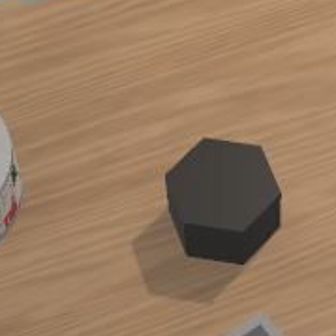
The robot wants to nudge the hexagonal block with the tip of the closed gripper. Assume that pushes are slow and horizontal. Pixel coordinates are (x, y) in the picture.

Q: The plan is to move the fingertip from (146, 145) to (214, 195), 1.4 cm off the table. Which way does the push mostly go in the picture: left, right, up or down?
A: right

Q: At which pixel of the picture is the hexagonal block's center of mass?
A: (223, 201)

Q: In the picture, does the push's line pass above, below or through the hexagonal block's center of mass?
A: Through it

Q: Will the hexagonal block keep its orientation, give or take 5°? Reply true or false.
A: true
